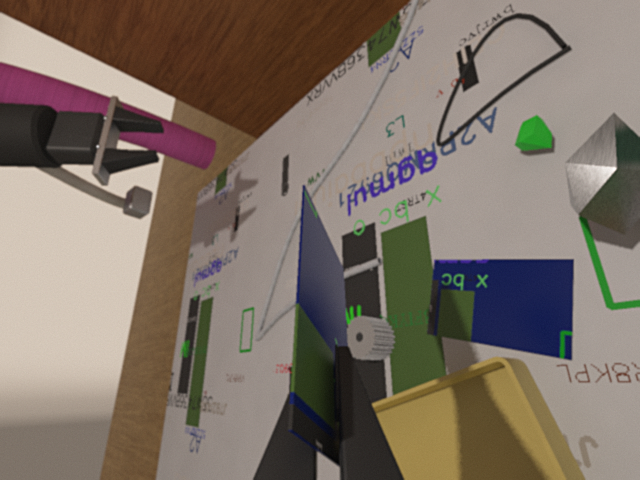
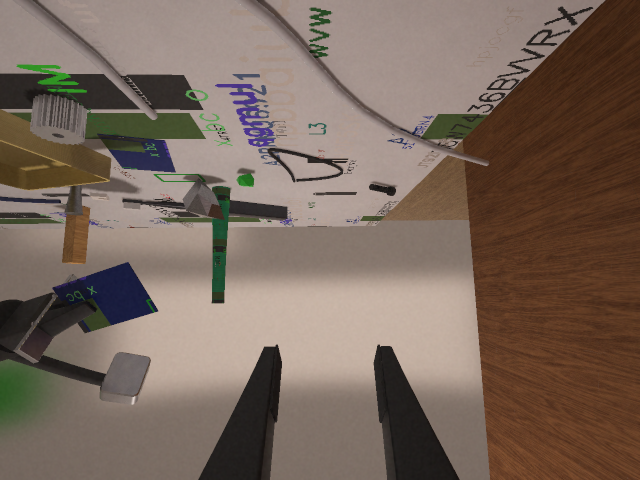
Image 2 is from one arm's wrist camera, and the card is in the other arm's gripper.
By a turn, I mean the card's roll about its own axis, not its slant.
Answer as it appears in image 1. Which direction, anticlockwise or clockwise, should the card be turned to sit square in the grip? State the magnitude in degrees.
clockwise, 18°
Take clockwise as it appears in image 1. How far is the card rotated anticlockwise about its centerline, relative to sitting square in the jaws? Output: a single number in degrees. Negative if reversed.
18
